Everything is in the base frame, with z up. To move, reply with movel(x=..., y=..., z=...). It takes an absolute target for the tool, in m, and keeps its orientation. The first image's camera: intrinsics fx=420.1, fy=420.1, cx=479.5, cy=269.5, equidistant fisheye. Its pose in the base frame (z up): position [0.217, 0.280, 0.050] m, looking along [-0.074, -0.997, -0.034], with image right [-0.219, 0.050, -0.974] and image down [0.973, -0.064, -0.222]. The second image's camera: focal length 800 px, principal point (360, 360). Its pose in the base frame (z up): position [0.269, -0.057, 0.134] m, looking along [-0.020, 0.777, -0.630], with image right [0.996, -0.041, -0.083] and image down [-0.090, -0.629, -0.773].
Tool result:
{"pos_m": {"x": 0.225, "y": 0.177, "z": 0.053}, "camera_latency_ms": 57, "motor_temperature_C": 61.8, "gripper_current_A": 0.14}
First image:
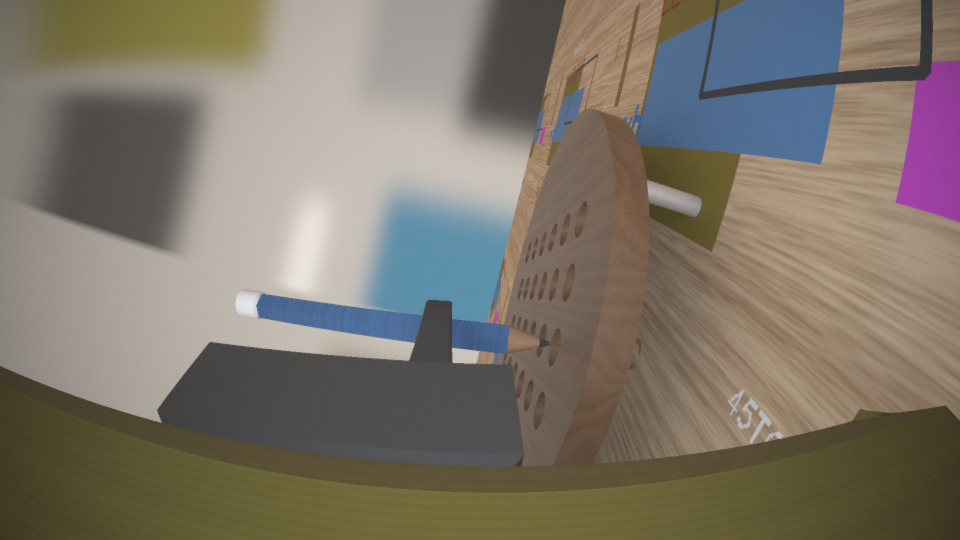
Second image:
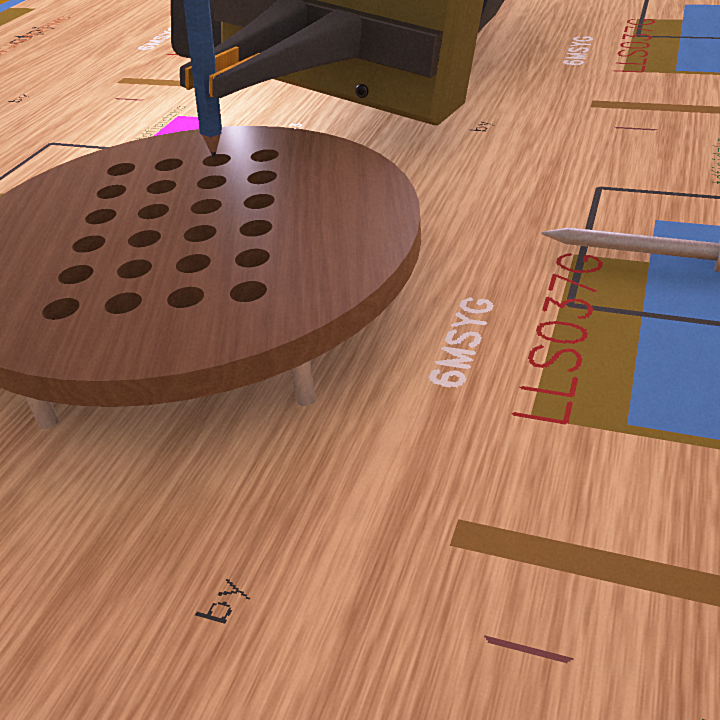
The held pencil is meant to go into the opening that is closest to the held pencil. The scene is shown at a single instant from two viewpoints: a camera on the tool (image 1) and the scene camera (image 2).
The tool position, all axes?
{"x": 0.225, "y": 0.177, "z": 0.053}

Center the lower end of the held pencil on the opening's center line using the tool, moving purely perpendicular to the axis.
movel(x=0.226, y=0.177, z=0.053)

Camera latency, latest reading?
57 ms
